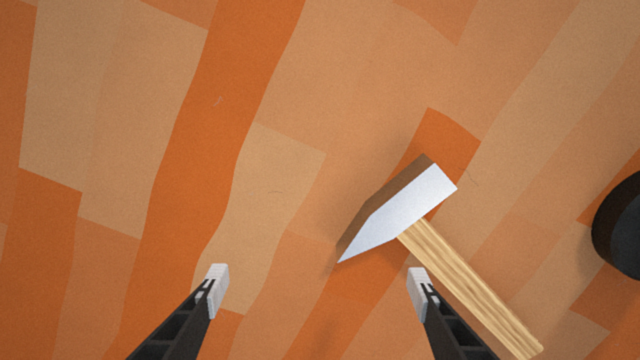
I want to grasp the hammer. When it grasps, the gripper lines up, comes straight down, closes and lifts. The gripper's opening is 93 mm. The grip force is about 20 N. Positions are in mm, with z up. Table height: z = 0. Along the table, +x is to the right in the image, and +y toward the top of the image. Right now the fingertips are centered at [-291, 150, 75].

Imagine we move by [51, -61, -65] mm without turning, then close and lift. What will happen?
A finger hits the hammer on the way in.

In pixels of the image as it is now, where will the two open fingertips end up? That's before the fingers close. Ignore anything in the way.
[324, 286] and [443, 289]

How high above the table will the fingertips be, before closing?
9 mm

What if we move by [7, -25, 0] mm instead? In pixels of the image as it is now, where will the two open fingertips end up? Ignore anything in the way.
[247, 311] and [416, 314]

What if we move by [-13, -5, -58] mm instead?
[234, 227] and [366, 230]

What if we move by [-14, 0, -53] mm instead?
[229, 225] and [366, 227]

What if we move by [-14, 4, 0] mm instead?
[200, 266] and [379, 269]
